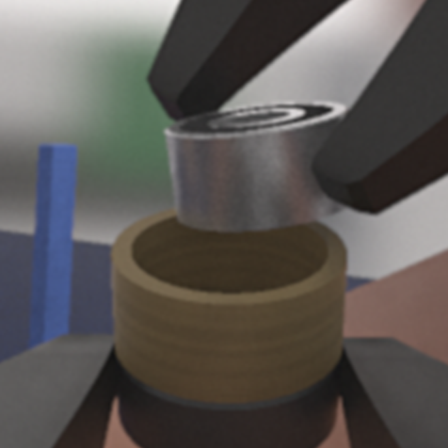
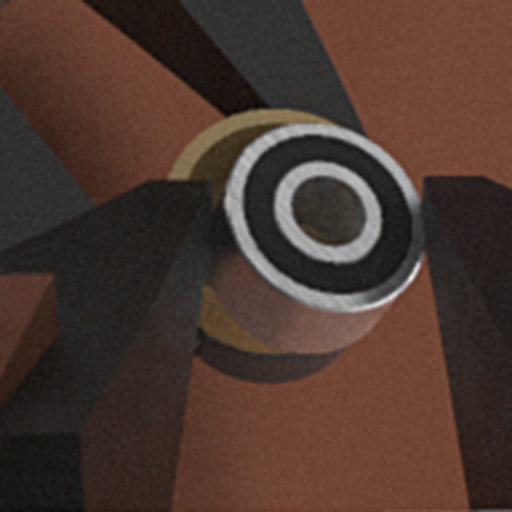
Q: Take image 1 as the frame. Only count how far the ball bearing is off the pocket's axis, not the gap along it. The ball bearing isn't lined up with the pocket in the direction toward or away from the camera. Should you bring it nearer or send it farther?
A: Nearer
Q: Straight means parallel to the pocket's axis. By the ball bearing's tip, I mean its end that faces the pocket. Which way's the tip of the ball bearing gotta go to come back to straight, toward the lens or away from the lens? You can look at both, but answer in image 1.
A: Away
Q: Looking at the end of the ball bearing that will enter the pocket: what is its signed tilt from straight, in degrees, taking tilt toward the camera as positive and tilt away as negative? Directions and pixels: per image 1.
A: 8.5°
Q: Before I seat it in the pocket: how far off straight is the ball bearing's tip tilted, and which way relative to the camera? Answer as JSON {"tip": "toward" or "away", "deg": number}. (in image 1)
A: {"tip": "toward", "deg": 8.5}
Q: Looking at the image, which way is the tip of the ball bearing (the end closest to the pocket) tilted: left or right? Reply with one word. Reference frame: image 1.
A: right
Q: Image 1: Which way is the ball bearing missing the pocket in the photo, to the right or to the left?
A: It's missing it to the right.
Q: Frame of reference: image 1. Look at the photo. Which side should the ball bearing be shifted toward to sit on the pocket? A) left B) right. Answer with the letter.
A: A
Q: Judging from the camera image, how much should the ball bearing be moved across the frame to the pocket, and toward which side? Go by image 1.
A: 5 mm toward the left
